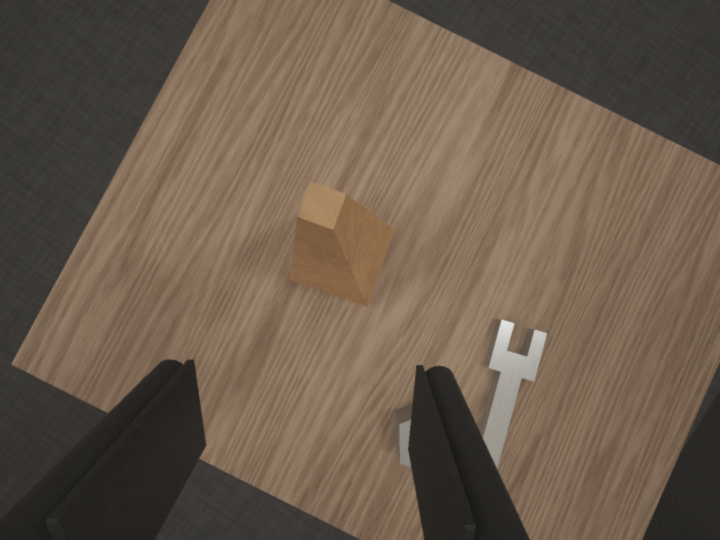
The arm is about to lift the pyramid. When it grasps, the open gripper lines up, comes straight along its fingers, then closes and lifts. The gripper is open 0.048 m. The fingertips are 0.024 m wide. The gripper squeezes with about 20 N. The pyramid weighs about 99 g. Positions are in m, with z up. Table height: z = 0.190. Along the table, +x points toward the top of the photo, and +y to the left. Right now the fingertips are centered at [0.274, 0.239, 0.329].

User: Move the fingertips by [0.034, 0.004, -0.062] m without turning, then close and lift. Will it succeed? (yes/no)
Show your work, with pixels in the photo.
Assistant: Open fingertips: [262, 267] and [375, 270]
Their height above the table: 0.078 m
Way in: clear.
The fingers overlap it by 0.027 m from their tips.
Width at the pads: 0.030 m
Once gripped, the pads press on it about 15° from head-on.
Weight: about 99 g
Center of mass: [339, 247]
The pads can hold that.
Answer: yes

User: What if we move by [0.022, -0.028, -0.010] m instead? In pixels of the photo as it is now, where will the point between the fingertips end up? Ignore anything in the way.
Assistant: [418, 305]

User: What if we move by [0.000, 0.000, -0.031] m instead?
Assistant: [321, 369]

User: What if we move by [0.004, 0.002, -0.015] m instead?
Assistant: [307, 369]

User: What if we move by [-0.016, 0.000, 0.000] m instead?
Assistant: [306, 475]

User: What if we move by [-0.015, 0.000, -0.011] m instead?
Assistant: [312, 446]

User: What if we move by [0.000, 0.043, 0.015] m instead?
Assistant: [55, 440]

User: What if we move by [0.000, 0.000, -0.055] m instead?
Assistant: [327, 353]
